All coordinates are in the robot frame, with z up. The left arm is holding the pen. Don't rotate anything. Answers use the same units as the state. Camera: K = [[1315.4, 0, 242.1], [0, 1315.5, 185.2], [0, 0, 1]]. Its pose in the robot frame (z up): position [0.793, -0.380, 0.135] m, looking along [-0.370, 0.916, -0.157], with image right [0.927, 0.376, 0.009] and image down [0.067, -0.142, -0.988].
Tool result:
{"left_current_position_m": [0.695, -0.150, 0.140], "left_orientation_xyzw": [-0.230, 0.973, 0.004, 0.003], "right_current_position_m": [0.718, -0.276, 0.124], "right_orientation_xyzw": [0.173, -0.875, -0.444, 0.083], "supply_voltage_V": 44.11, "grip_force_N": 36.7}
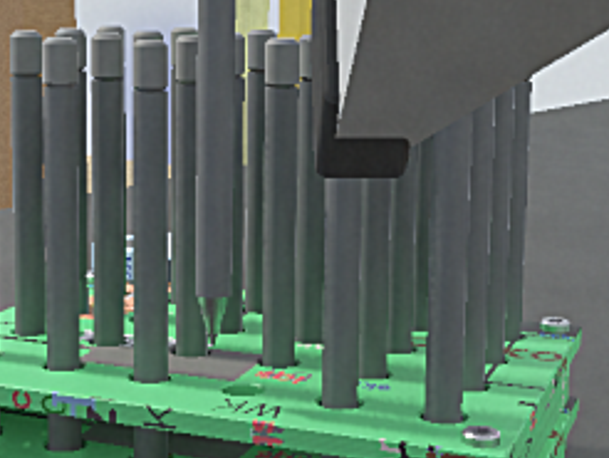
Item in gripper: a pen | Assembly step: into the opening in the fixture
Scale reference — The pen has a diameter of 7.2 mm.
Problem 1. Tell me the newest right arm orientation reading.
[0.173, -0.875, -0.444, 0.083]
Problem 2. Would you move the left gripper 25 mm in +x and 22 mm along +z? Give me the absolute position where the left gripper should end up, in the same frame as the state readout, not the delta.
[0.720, -0.150, 0.162]
